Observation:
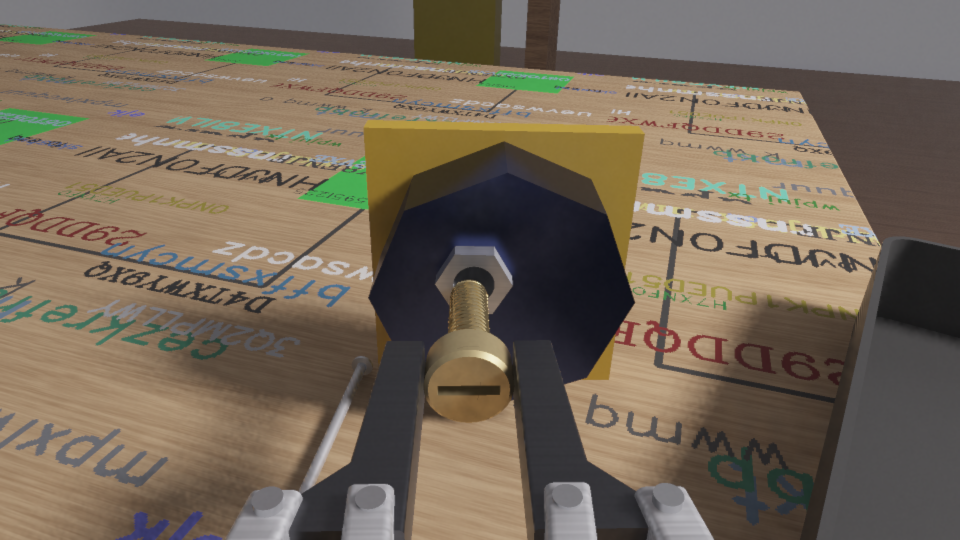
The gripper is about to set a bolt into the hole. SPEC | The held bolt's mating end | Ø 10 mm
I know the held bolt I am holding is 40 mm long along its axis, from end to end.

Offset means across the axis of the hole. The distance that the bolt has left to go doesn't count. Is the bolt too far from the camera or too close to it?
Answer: Too far from the camera, by 2.5 mm.
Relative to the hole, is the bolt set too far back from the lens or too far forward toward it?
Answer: Too far back from the lens, 2.5 mm.
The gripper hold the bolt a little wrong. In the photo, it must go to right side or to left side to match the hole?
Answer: Right side
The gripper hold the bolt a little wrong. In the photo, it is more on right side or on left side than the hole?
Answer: Left side
